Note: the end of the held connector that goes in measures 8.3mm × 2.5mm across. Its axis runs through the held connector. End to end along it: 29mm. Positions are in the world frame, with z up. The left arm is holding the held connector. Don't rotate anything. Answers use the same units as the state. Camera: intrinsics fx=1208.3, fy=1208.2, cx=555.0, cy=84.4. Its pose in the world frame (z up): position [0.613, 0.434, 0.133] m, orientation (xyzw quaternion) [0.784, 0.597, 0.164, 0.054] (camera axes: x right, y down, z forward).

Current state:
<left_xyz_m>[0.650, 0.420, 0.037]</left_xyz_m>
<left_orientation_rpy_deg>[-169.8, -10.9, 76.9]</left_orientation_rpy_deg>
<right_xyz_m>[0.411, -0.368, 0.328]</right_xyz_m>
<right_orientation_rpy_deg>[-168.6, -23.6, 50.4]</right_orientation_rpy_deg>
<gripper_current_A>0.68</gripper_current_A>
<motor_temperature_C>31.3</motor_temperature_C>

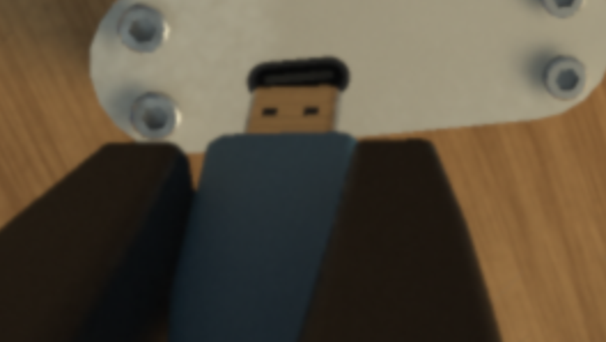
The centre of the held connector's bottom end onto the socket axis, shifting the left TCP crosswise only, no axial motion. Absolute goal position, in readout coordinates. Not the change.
[0.651, 0.420, 0.037]
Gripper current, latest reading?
0.68 A
